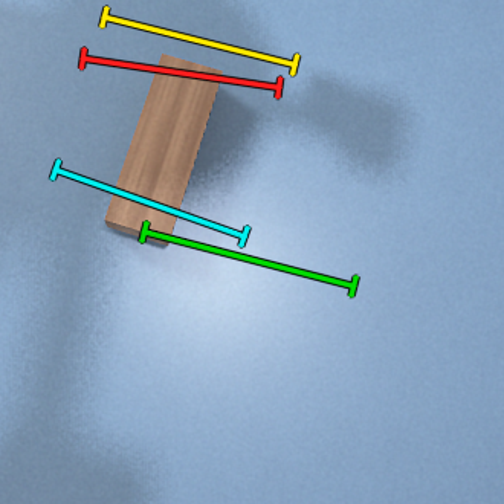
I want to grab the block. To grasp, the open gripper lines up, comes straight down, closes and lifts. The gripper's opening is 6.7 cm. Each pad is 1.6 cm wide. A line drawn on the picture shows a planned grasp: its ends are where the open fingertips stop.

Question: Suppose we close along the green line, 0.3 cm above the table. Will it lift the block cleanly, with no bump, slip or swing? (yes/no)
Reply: no
